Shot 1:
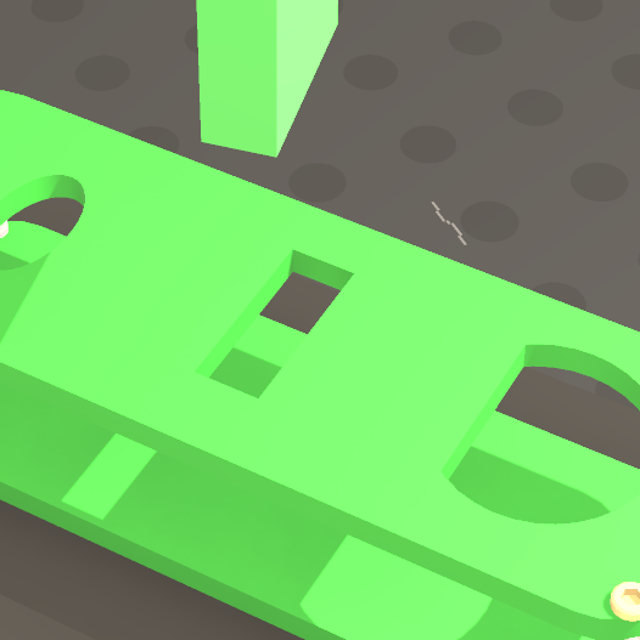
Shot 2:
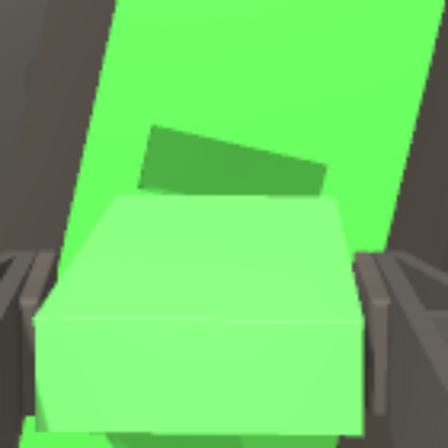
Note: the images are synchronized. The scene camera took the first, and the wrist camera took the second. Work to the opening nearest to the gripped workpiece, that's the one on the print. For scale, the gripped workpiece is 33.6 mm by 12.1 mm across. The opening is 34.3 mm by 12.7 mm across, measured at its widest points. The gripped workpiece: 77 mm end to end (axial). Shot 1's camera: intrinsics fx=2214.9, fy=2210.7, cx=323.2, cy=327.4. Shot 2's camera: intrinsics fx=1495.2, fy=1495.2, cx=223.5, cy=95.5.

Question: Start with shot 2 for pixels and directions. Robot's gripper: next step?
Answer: Roll the gripped workpiece 13° clockwise, as seen from its rear end. Then guide it straight in.
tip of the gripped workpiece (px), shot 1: (271, 82)
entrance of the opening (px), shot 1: (276, 321)
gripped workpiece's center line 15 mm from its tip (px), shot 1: (271, 6)
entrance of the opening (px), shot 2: (232, 176)
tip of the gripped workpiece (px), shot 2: (225, 234)
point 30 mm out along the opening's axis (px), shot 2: (229, 205)
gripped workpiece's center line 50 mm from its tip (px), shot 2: (210, 312)
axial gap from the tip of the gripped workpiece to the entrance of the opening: 55 mm
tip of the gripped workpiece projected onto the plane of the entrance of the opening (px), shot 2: (232, 176)
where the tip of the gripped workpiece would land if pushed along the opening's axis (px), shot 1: (276, 321)
